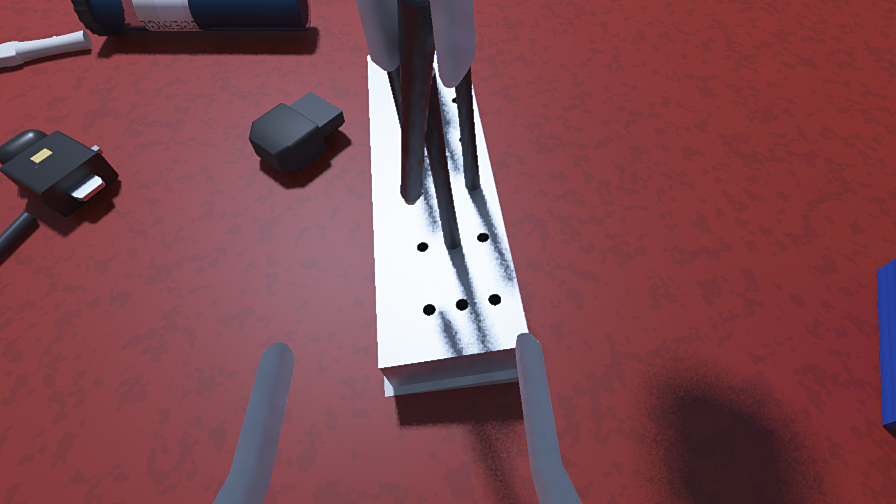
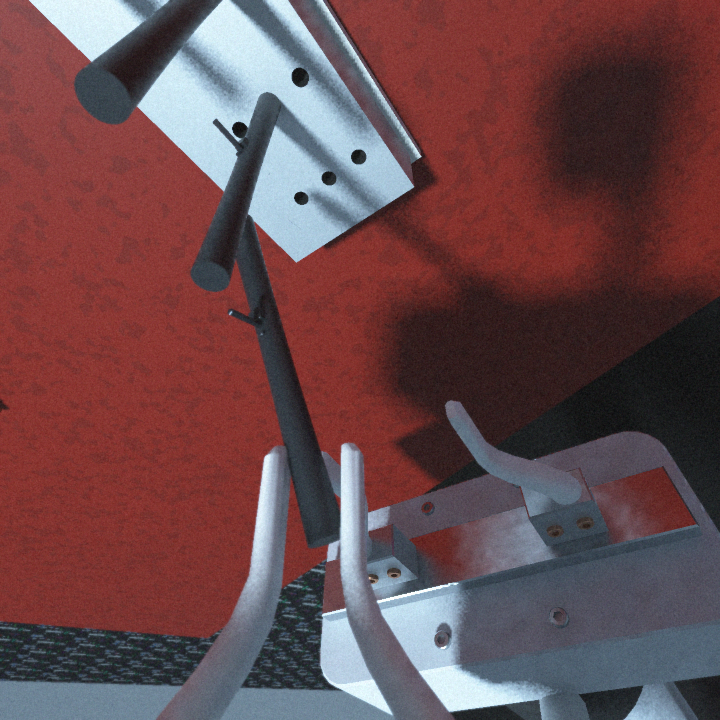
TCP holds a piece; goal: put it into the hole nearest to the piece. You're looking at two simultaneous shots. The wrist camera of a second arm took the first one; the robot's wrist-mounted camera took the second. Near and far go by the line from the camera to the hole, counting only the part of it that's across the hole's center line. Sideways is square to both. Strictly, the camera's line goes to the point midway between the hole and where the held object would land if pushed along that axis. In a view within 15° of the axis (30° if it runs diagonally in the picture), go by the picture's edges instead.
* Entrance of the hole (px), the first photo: (422, 247)
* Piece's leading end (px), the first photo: (410, 199)
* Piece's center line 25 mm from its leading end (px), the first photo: (412, 156)
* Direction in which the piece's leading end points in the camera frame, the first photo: [-0.09, 0.26, 0.96]
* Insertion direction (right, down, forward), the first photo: [0.11, 0.53, 0.84]
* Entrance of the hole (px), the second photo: (240, 130)
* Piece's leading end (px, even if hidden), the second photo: (235, 206)
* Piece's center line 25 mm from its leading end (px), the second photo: (260, 295)
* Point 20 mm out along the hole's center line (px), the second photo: (224, 169)
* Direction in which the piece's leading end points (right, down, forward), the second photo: [-0.31, -0.82, 0.49]
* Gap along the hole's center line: 30.1 mm
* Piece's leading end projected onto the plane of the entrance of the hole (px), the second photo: (257, 143)
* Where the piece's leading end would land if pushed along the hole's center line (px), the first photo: (427, 258)
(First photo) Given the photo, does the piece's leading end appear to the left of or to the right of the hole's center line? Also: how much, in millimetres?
Right, 0.4 mm
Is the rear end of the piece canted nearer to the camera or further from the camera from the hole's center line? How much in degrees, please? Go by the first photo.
Nearer, 20°
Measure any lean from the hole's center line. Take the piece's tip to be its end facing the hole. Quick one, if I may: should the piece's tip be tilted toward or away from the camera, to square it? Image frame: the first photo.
Toward
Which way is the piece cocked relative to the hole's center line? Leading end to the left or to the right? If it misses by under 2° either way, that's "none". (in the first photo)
Left
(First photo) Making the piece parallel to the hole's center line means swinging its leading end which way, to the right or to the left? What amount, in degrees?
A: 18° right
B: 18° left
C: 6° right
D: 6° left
C
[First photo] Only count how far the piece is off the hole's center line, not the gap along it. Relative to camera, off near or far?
Near
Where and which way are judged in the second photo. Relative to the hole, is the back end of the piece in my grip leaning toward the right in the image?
Yes
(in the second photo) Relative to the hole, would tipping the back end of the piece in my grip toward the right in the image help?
No
